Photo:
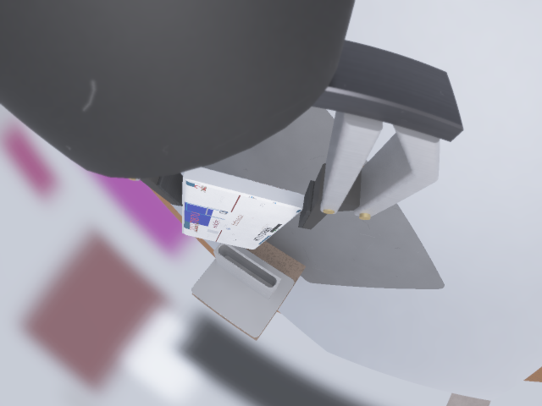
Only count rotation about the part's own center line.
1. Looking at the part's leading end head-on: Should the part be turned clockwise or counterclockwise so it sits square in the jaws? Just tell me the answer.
counterclockwise
